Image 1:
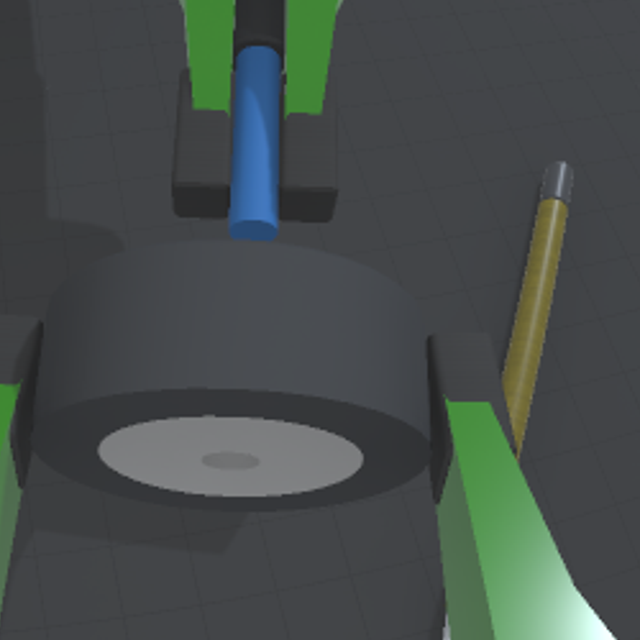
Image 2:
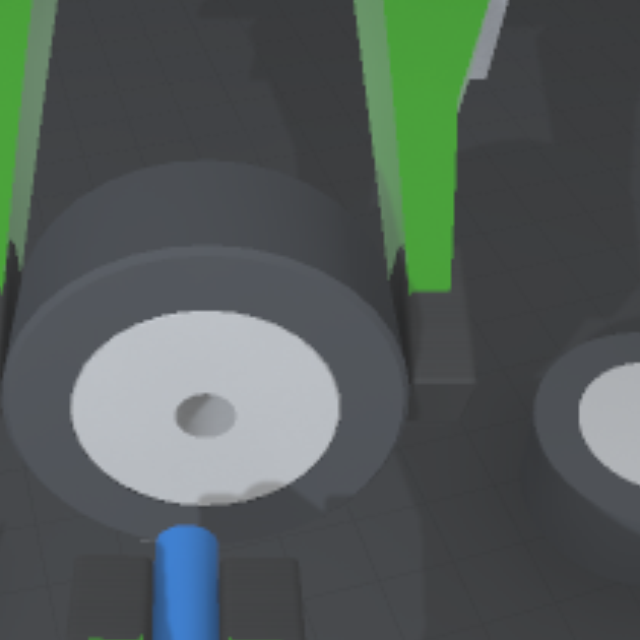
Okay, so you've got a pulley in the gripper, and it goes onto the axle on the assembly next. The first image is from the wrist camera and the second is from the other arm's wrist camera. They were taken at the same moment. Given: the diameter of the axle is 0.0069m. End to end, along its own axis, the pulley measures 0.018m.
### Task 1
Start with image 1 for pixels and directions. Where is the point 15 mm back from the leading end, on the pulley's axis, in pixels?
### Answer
(231, 438)
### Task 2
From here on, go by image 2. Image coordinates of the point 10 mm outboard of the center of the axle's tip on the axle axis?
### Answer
(187, 480)
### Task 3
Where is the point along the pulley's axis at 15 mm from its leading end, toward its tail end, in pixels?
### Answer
(205, 335)
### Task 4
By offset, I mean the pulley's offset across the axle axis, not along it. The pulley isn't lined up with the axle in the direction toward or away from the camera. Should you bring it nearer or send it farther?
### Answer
Farther
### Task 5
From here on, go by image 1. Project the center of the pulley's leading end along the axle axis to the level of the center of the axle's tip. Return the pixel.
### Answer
(239, 218)
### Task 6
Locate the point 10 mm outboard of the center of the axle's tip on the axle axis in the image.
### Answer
(251, 295)
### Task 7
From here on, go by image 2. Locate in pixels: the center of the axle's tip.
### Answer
(186, 545)
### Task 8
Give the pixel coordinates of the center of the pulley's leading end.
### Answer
(205, 416)
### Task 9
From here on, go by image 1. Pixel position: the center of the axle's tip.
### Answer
(253, 232)
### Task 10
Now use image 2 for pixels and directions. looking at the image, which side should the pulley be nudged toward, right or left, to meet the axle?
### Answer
left
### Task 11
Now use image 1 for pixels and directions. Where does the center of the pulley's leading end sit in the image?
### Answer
(235, 329)
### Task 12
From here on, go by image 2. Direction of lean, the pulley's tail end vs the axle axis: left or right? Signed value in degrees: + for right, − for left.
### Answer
-0.1
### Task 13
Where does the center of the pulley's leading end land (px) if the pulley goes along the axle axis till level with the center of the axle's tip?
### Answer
(205, 523)
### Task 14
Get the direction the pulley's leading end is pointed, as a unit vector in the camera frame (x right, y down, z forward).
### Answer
[-0.01, 0.56, -0.83]
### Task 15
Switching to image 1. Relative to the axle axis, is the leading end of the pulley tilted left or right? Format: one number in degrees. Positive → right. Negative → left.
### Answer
-0.1
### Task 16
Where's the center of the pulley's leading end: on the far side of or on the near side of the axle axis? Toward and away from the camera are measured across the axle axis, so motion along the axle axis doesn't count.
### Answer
Near side
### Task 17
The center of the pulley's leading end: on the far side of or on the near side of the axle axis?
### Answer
Near side
